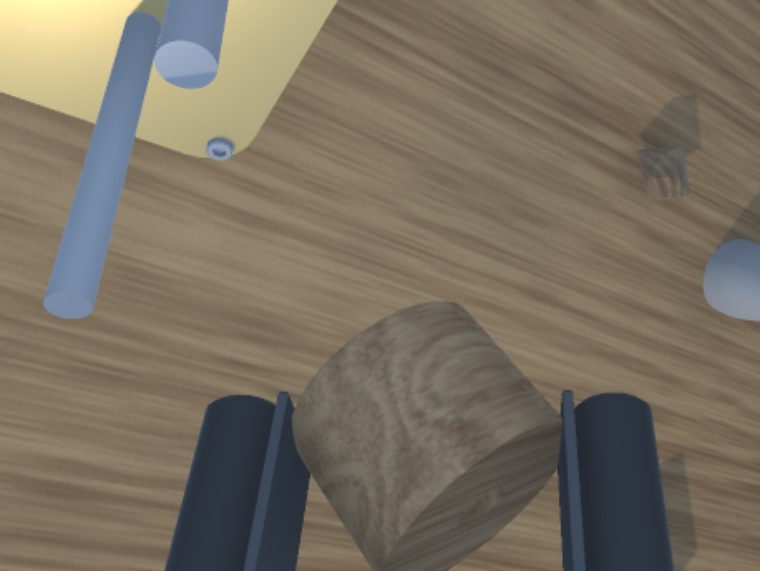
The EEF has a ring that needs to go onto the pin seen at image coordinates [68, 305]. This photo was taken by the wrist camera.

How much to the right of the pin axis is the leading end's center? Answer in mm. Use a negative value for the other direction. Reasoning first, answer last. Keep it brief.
Leading end at (385, 380), pin at (68, 305)
Gap along the axis ≈ 16.3 mm
Pushed straight on, it lands at (381, 279)
Its miss has a component of 308.0 px to the right
Scale that way ≈ 7.43 px/mm
Offset = 308.0 / 7.43 = 41.5 mm
=> +41.5
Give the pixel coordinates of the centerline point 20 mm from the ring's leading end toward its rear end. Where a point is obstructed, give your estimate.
(478, 501)
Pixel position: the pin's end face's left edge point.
(43, 304)
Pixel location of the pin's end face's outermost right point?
(92, 307)
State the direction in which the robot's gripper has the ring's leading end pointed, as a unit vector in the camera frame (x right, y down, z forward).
[-0.61, -0.61, 0.51]
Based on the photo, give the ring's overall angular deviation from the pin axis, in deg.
31 deg
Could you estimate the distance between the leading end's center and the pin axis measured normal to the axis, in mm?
43.2 mm
